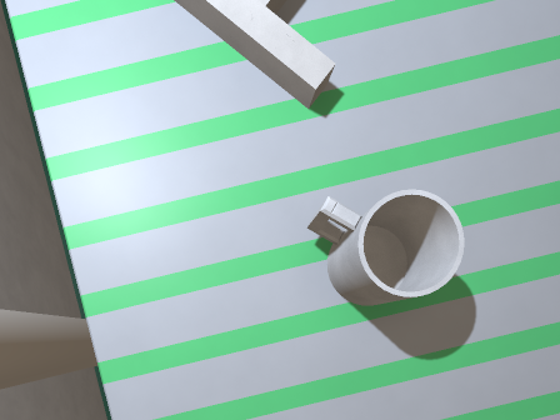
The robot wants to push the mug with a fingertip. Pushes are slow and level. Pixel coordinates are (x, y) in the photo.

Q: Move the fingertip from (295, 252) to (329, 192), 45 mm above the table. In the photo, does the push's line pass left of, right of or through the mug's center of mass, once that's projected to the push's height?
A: Left of it

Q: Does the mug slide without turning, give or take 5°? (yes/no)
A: no
